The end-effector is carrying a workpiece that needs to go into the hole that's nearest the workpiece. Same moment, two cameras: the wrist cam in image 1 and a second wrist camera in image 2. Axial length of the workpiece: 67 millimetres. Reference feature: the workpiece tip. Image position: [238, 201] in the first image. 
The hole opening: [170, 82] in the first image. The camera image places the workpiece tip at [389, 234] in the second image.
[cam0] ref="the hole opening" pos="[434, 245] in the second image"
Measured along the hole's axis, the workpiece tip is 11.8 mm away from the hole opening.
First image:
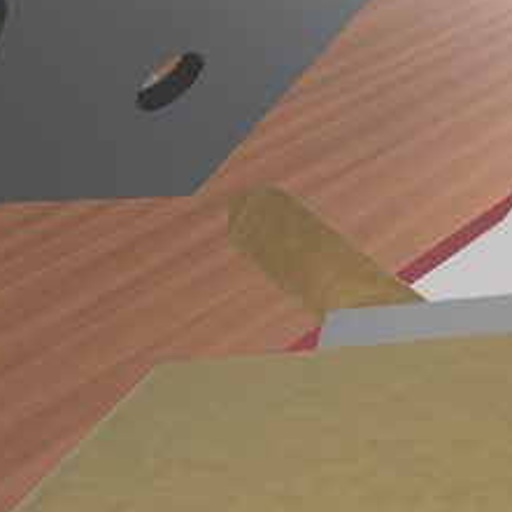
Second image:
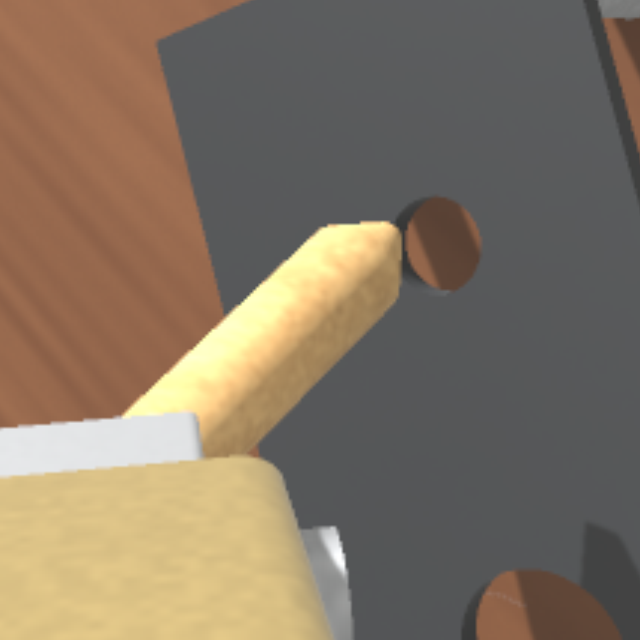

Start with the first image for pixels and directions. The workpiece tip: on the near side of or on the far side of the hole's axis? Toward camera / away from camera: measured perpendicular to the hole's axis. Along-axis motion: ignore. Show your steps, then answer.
The first image: tip at [238, 201], hole at [170, 82]
The second image: tip at [389, 234], hole at [434, 245]
Let g be the gap along the axis, d the offset away from the first image's camera, and s the offset to the right in the first image
s ≈ -2.6 mm
In the first image it looks 11.6 mm out along the axis: 0.91 g + 0.41 d + 0.01 s = 11.6
In the second image it looks -1.3 mm across the axis (down is positive): -0.96 d - 0.29 s = -1.3
Solving: g = 11.8 mm, d = 2.1 mm
Answer: far side

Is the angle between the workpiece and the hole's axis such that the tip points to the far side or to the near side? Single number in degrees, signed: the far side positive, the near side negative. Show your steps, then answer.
If it were straight, the workpiece would be seen about 72° from end-on
It's seen about 43° from end-on
Its tail end leans 72 - 43 = 29° to the near side, so its tip points to the far side
Answer: 29
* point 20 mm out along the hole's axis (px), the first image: [317, 243]
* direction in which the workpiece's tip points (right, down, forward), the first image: [-0.68, -0.43, 0.59]
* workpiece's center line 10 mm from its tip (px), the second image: [300, 321]
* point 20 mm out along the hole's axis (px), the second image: [286, 274]
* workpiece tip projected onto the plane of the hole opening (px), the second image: [470, 220]
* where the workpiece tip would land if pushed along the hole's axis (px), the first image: [154, 108]
